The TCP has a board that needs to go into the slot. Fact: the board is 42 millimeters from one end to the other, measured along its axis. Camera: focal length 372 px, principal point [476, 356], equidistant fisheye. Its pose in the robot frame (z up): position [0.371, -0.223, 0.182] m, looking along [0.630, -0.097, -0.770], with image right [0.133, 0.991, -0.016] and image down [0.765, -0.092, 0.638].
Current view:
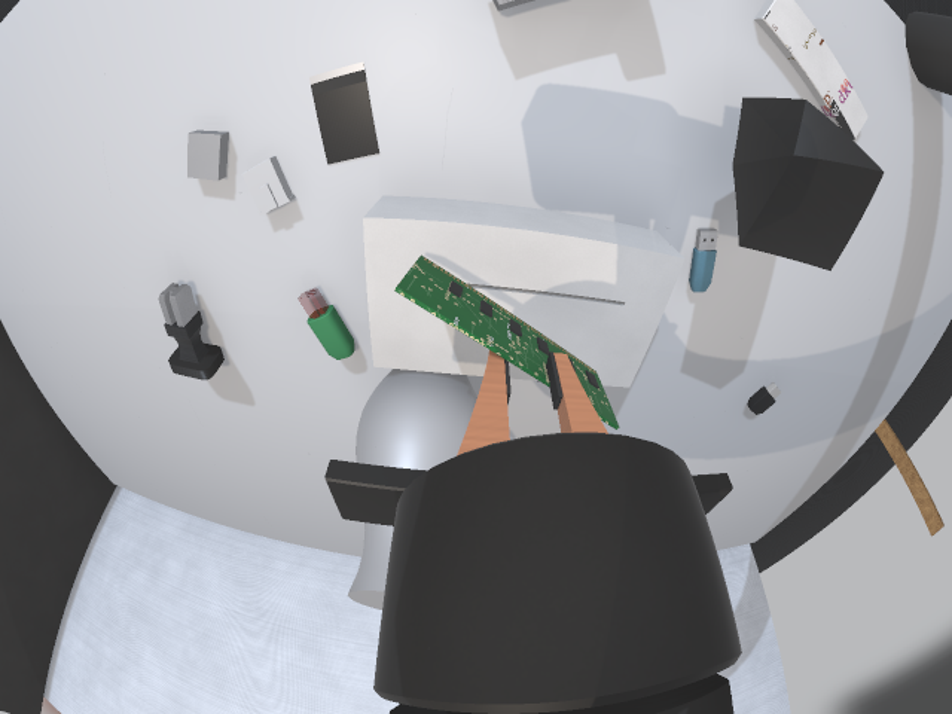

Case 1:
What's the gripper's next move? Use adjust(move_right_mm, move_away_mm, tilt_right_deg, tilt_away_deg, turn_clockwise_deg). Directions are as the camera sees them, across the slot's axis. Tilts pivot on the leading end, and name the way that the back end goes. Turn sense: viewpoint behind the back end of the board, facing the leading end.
adjust(6.9, -5.0, 0, 11, -28)
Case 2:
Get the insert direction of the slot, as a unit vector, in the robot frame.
[0.00, 0.00, -1.00]
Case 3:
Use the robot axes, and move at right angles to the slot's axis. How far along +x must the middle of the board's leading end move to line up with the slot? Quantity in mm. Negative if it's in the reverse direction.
-5.5
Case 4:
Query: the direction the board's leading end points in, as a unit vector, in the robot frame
[0.18, 0.01, -0.98]
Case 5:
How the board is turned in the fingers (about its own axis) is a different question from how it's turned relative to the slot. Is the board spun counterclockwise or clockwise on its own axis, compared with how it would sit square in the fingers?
clockwise
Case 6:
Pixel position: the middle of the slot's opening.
[526, 291]
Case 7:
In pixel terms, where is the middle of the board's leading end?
[515, 317]
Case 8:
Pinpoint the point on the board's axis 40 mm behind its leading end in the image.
[520, 364]
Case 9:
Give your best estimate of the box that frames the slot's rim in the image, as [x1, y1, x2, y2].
[423, 279, 621, 305]
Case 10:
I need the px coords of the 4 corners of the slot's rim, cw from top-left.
[424, 279], [621, 301], [620, 305], [423, 283]
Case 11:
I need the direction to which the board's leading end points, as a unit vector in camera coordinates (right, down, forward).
[0.05, -0.49, 0.87]
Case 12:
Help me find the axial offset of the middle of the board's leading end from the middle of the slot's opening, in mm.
12.0 mm
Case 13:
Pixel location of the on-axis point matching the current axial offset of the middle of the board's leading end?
[529, 305]
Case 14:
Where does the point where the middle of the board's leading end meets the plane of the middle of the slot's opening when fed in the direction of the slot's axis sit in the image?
[513, 303]
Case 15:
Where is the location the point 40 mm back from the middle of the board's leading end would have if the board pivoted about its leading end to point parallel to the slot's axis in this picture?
[522, 381]
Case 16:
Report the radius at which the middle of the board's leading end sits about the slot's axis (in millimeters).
8.6 mm
